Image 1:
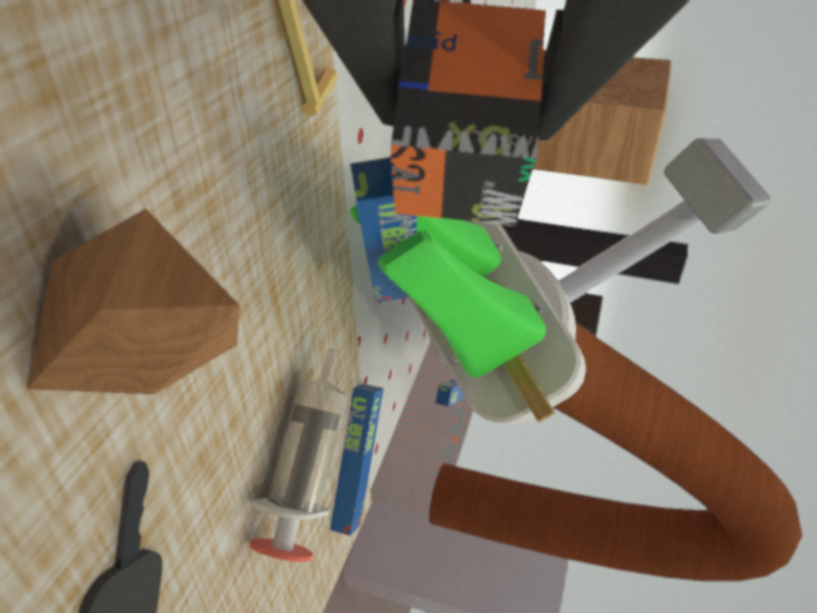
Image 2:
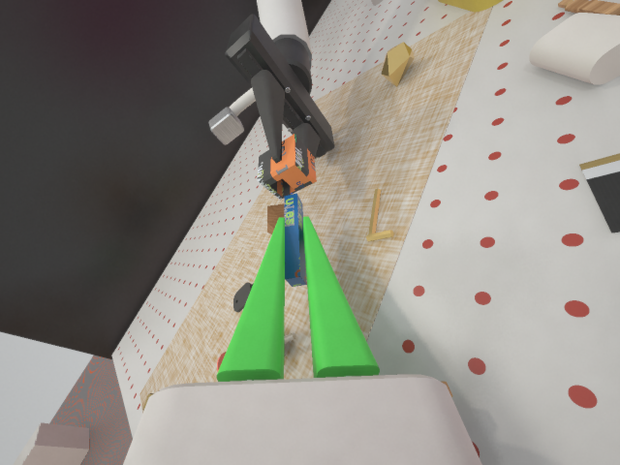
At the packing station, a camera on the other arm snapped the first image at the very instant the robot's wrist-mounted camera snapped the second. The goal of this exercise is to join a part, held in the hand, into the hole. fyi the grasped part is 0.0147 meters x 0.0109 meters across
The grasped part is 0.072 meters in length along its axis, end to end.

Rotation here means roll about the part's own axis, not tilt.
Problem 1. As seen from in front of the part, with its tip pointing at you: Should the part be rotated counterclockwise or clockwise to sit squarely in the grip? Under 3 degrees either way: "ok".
counterclockwise

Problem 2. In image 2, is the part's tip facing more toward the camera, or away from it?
away

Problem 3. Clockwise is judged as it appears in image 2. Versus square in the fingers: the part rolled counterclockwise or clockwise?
counterclockwise

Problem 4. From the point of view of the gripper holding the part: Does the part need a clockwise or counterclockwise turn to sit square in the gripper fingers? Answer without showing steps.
clockwise

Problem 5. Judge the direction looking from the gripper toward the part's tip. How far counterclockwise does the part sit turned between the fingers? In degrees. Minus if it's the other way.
18
